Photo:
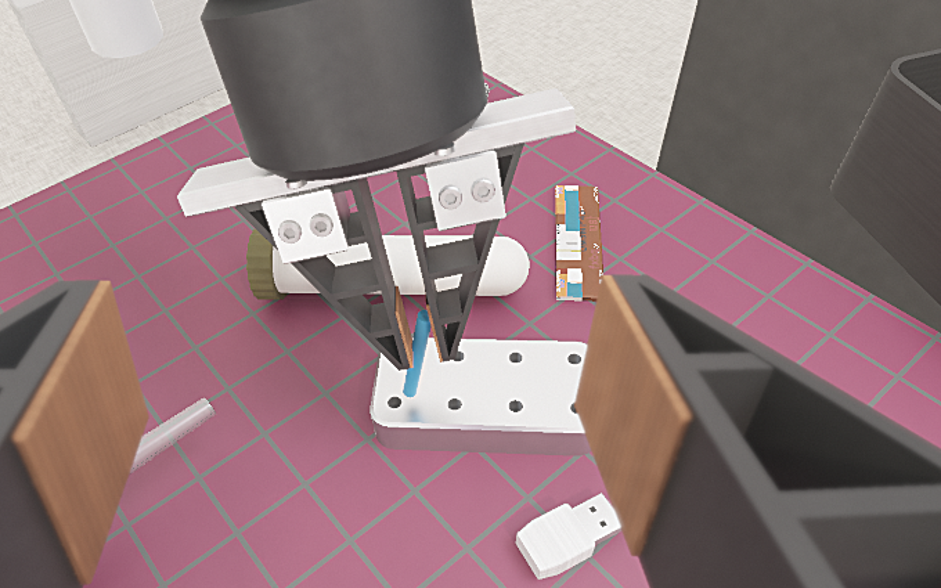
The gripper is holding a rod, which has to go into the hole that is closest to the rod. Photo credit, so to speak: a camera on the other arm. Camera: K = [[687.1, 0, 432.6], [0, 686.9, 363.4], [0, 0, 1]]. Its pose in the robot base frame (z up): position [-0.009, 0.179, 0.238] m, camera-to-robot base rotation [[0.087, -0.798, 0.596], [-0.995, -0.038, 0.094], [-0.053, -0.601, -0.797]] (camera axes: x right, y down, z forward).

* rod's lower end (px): [409, 391]
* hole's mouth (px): [394, 402]
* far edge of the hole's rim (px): [393, 396]
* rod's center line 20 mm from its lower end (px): [417, 353]
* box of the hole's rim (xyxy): [387, 396, 401, 408]
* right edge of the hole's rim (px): [401, 401]
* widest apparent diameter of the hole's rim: 14 px
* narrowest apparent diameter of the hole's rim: 12 px
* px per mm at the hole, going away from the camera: 2.5
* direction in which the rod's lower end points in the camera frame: [-0.15, 0.61, 0.78]
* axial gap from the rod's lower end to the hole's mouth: 6 mm
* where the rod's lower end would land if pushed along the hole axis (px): [411, 401]
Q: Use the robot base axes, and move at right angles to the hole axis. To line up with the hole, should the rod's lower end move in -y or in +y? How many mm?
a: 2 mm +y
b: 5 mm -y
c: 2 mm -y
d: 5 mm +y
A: d
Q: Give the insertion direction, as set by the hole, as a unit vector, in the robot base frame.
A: [0.00, 0.00, -1.00]
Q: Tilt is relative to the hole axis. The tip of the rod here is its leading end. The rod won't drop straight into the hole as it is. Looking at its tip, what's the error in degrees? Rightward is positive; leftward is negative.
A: -11°
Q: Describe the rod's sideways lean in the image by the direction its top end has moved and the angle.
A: Right, 11°
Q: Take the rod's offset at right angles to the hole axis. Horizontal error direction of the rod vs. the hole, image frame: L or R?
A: R
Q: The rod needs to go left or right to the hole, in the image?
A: Left
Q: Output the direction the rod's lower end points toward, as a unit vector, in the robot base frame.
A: [-0.04, 0.20, -0.98]
